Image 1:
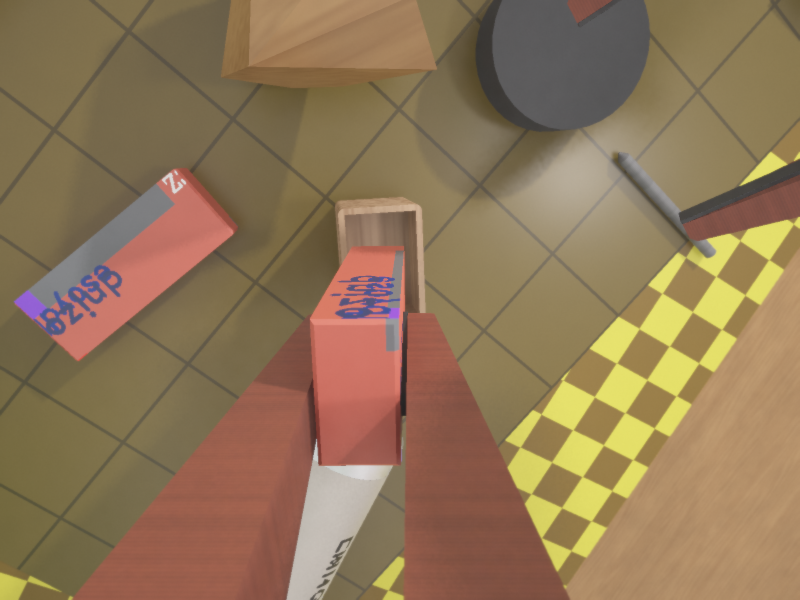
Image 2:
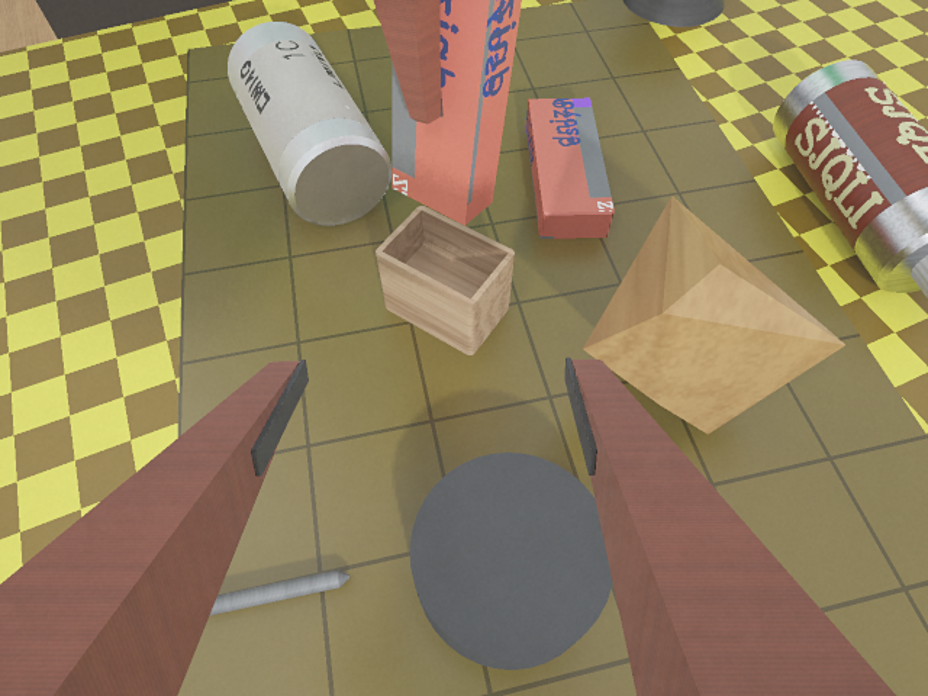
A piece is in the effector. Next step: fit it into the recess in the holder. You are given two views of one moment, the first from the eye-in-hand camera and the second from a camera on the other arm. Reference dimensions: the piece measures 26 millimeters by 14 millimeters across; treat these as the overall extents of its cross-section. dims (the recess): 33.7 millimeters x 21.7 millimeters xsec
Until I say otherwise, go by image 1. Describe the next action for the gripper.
Swing the piece's tail end 9.4 deg to the right, pivoting on its tip. Shift the piece 3 mm to the right and 3 mm toward the top of the picture. Then guide it straight in.
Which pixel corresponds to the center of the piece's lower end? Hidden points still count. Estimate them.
[379, 292]
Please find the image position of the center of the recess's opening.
[383, 267]
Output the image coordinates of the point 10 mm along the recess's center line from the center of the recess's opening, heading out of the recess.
[387, 274]
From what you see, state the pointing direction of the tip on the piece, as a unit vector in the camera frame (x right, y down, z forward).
[0.02, -0.27, 0.96]
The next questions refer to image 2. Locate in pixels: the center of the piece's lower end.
[442, 197]
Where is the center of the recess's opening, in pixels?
[445, 252]
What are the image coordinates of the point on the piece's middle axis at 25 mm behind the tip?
[447, 118]
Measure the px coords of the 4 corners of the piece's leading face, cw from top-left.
[396, 190], [422, 171], [488, 204], [463, 225]
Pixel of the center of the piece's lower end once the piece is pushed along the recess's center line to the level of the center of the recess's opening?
[443, 241]
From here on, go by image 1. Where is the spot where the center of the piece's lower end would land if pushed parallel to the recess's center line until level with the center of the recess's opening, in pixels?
[372, 277]
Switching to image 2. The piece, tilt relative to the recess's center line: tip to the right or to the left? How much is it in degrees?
5.3 deg left
